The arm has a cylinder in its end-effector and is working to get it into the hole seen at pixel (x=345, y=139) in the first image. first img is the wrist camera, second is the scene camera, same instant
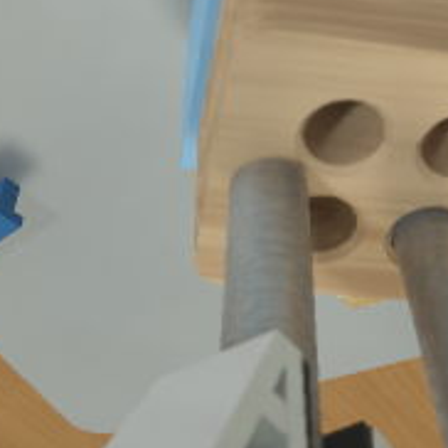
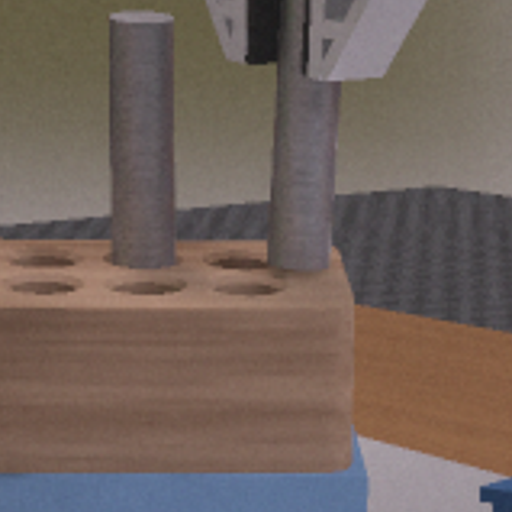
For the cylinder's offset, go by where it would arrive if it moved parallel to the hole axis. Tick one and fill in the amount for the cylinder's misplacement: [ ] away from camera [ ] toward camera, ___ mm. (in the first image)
Away from camera, 6.0 mm
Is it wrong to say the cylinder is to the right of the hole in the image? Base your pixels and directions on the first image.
Yes
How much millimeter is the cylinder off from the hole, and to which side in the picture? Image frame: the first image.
13.0 mm to the left
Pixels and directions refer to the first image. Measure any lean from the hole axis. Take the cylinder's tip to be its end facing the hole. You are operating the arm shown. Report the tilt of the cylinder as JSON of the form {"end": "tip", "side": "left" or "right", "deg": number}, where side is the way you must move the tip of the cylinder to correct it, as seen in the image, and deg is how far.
{"end": "tip", "side": "left", "deg": 4}
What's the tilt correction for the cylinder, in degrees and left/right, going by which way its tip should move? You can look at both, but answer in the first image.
4° left
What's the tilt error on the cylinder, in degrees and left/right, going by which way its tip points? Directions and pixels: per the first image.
4° right
